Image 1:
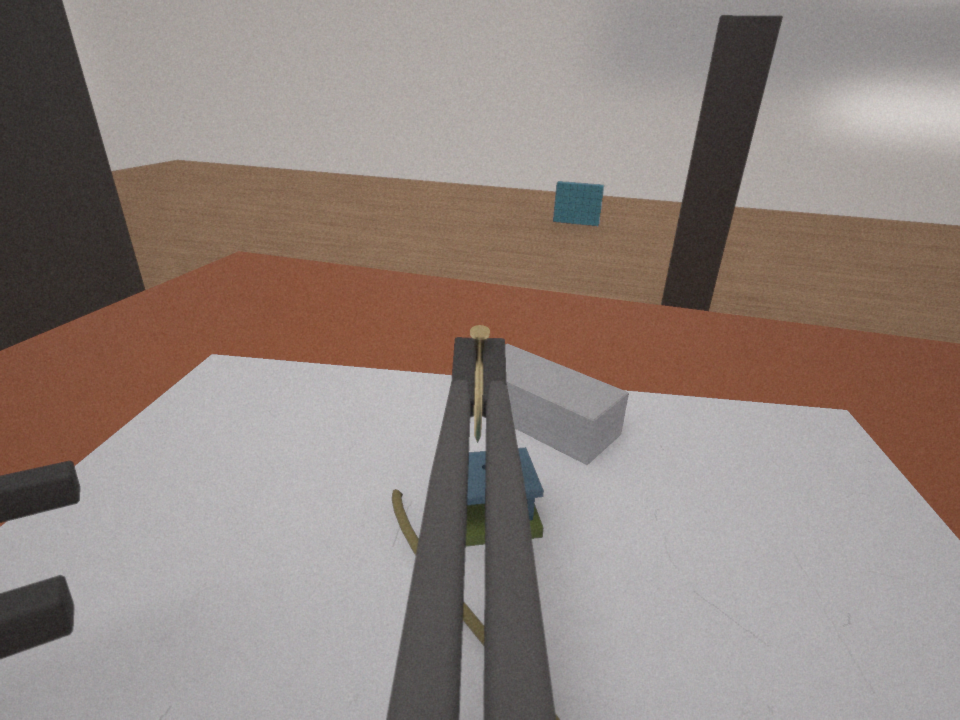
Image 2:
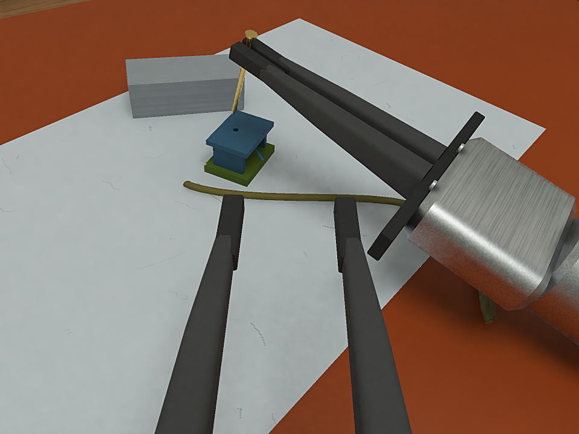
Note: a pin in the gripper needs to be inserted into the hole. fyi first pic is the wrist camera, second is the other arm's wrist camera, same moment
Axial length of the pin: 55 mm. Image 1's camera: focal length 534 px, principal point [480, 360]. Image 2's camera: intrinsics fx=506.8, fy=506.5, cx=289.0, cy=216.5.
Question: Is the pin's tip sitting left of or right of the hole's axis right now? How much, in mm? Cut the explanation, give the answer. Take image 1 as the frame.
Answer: 3.7 mm left

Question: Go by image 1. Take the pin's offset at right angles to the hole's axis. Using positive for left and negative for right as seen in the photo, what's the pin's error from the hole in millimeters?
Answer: +3.7 mm

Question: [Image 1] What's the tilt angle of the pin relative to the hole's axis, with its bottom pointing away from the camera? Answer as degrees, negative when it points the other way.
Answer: 12

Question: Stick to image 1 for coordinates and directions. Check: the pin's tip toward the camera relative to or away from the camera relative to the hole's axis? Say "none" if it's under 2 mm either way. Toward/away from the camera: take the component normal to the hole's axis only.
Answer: none

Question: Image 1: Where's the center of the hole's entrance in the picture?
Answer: [485, 466]

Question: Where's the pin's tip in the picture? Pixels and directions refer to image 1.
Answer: [477, 442]

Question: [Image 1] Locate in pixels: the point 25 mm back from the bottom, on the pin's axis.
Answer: [478, 396]

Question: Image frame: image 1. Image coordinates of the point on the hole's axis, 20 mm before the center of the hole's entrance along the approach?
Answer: [487, 425]

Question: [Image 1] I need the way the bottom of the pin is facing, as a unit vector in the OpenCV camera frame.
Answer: [-0.02, 0.76, 0.65]

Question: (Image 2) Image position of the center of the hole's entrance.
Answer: [235, 129]

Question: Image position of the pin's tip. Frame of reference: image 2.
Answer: [233, 115]

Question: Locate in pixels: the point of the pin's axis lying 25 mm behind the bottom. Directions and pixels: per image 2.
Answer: [240, 81]

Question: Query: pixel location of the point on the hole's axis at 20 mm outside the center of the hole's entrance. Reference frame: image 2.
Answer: [236, 100]

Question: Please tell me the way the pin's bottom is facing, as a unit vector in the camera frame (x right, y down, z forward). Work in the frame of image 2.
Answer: [-0.25, 0.59, 0.77]

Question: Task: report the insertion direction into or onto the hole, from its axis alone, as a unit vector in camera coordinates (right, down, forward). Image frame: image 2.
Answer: [-0.08, 0.70, 0.70]

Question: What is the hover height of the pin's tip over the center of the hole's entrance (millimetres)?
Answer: 12.5

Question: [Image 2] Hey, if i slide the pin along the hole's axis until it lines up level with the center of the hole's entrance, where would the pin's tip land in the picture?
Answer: [233, 132]

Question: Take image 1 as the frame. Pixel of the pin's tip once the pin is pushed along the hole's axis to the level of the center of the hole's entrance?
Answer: [476, 467]
